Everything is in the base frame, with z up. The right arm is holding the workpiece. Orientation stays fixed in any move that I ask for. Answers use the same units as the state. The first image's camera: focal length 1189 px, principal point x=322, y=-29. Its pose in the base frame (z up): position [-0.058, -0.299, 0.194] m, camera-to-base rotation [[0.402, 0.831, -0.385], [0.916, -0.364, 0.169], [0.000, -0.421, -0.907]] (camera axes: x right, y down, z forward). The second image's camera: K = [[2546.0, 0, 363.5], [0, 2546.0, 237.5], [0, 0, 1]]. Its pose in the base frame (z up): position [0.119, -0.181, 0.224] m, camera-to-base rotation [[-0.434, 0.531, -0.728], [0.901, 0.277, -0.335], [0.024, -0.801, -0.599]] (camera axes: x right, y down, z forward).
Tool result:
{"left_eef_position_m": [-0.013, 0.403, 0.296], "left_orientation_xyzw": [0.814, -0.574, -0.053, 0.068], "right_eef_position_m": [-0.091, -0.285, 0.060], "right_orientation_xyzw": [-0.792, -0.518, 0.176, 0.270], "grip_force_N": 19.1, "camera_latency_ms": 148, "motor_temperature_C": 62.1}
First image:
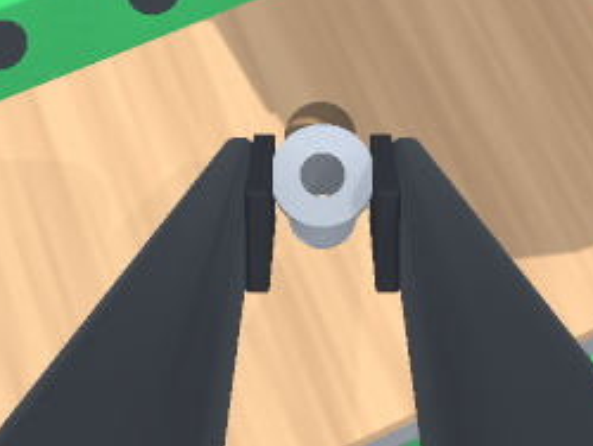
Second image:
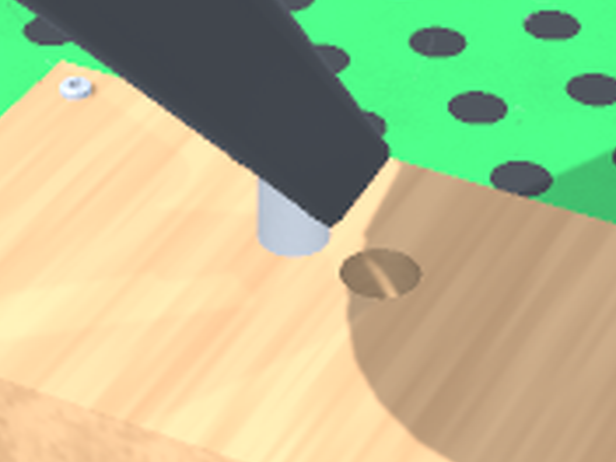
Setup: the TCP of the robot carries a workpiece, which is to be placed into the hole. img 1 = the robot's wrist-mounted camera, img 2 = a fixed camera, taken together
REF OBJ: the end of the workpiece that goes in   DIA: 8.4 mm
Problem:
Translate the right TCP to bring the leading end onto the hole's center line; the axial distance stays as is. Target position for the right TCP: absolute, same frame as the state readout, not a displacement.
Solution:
[-0.104, -0.280, 0.060]
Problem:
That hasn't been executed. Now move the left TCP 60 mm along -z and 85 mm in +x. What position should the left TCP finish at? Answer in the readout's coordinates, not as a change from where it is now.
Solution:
[0.072, 0.403, 0.236]
